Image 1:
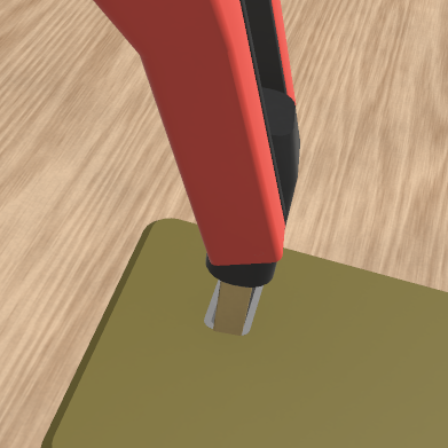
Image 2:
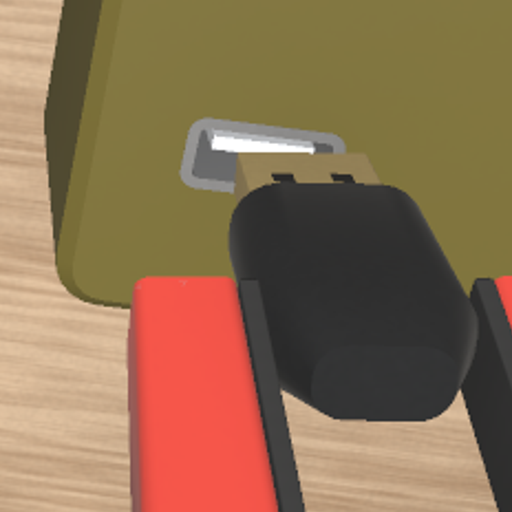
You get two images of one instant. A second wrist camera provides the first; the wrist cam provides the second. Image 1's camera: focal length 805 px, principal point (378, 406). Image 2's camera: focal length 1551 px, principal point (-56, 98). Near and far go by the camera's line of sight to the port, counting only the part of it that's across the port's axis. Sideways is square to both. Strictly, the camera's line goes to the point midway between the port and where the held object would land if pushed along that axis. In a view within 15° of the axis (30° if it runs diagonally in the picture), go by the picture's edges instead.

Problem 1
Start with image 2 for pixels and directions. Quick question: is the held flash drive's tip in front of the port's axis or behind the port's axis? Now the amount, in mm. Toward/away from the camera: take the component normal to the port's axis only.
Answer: 1.8 mm behind
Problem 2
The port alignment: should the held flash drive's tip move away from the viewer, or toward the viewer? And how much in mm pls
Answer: 1.8 mm toward
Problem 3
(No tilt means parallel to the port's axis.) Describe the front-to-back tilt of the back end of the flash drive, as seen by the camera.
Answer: Leaning toward the camera
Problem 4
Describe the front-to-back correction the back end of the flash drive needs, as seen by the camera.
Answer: Leaning away from the camera
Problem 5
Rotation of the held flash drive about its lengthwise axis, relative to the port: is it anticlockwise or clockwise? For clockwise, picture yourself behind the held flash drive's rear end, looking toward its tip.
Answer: Anticlockwise
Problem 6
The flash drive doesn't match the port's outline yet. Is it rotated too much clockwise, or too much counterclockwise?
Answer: It's rotated too much counterclockwise.
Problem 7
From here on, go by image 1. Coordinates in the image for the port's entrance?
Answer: (235, 300)
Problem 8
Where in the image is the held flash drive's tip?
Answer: (230, 307)
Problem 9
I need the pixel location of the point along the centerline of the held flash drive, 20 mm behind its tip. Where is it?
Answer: (250, 208)
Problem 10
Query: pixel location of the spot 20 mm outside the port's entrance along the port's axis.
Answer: (250, 203)
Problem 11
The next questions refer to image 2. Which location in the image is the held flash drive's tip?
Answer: (299, 173)
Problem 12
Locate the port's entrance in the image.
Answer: (262, 160)
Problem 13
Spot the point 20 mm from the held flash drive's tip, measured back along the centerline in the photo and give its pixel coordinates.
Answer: (341, 277)
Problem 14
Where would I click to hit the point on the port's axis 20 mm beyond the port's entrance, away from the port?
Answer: (302, 269)
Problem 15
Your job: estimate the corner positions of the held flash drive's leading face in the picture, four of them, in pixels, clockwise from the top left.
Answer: (236, 150), (367, 152), (362, 196), (233, 194)
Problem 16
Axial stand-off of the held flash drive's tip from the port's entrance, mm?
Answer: 1.5 mm
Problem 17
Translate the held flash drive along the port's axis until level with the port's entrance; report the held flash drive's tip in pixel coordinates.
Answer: (296, 166)
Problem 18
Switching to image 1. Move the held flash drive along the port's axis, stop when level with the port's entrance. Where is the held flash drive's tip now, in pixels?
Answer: (229, 314)
